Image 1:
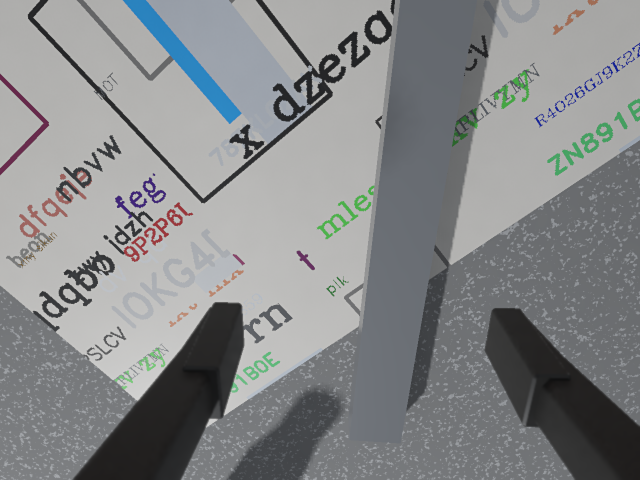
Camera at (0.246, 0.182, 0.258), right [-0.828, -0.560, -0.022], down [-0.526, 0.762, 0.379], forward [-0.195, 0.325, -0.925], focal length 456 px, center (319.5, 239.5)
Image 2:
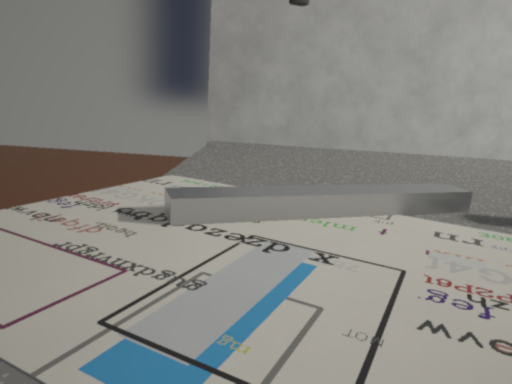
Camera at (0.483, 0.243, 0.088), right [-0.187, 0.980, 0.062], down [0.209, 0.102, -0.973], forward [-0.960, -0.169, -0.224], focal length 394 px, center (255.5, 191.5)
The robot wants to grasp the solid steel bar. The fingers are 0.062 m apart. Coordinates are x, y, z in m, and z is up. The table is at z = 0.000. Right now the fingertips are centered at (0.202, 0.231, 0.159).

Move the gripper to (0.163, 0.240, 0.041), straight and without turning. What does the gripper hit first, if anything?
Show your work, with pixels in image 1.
Path of the gripper's tip: (365, 327) to (399, 250)
Height above the table: 0.159 m to 0.041 m
Nothing is in the way.
Answer: Nothing
